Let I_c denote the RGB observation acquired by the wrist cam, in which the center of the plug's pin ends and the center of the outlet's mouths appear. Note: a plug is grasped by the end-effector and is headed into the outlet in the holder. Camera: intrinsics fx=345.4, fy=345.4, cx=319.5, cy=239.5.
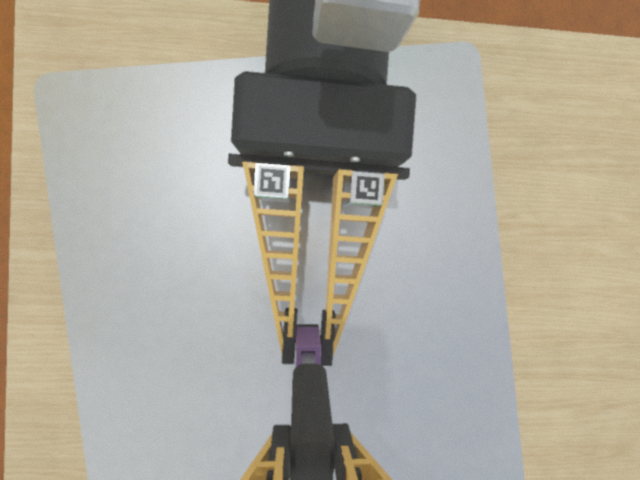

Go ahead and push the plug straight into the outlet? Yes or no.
Yes. It's lined up and straight, so guide it straight in.

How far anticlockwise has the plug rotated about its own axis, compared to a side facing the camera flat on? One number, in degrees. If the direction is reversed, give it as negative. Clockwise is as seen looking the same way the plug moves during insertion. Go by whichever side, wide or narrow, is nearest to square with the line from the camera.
-3

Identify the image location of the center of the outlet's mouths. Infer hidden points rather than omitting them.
(308, 363)

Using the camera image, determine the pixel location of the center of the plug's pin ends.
(308, 363)

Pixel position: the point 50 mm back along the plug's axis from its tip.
(311, 442)

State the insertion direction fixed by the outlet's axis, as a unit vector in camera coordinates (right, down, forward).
[-0.06, -0.27, 0.96]

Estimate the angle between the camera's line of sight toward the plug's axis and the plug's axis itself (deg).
36°

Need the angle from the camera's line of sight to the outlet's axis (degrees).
36°

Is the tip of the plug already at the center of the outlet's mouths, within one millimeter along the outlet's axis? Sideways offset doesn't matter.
yes

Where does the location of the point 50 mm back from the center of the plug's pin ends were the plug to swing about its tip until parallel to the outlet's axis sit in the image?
(311, 442)

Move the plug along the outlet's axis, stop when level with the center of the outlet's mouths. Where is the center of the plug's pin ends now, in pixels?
(308, 363)
